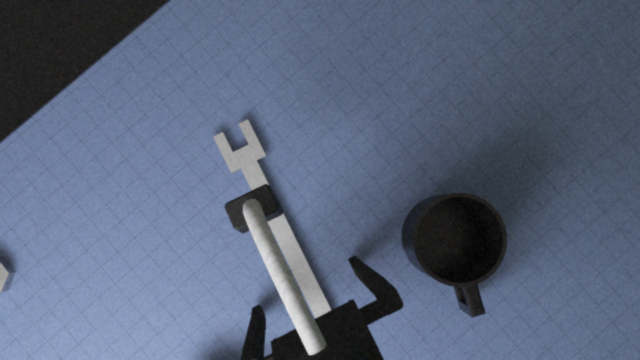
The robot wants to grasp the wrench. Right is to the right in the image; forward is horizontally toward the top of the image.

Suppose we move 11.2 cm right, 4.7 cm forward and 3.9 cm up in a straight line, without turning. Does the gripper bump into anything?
Yes
